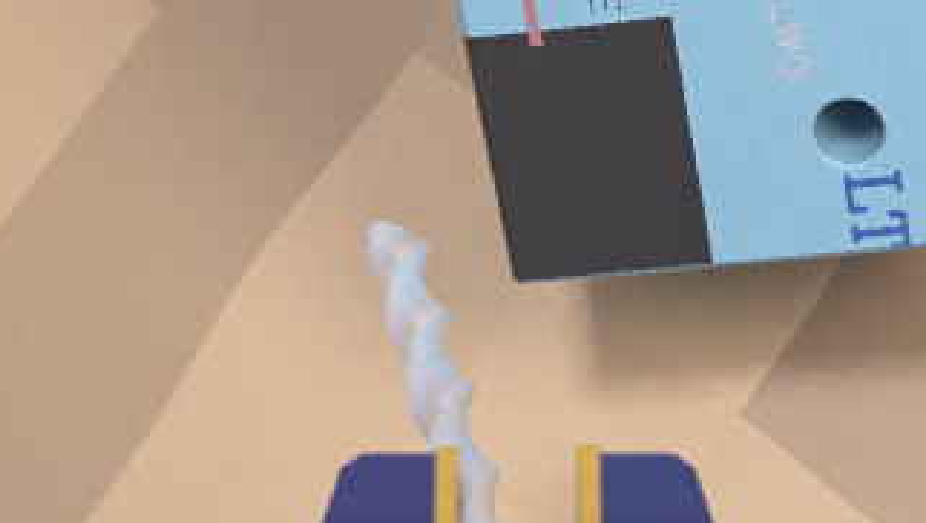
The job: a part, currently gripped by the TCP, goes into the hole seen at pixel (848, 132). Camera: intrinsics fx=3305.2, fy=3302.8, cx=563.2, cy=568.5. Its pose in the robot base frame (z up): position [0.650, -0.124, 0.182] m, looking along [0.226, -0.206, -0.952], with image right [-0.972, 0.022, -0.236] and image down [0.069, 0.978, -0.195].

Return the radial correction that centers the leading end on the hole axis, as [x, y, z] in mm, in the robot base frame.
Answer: [-20.2, 2.7, -2.5]
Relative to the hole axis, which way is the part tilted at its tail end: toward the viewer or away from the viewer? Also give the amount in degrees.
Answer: 7.6 degrees toward
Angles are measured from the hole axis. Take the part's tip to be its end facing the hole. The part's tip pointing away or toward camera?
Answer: away
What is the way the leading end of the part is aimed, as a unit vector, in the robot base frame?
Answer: [0.32, -0.66, -0.68]
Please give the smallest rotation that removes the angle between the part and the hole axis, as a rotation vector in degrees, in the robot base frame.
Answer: [1, 14, -13]
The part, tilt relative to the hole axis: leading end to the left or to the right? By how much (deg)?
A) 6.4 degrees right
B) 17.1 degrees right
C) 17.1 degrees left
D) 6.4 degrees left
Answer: C
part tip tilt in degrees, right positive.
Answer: -17.1
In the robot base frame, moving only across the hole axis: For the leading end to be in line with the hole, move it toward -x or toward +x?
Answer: -x
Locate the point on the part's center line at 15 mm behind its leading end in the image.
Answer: [435, 375]
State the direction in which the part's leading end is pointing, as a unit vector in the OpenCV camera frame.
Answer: [-0.16, -0.49, 0.86]
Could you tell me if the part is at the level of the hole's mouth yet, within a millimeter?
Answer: no
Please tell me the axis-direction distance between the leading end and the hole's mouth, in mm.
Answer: 16
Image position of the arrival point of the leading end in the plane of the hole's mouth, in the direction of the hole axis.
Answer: [456, 106]
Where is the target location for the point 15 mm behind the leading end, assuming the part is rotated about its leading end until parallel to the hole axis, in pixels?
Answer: [327, 387]
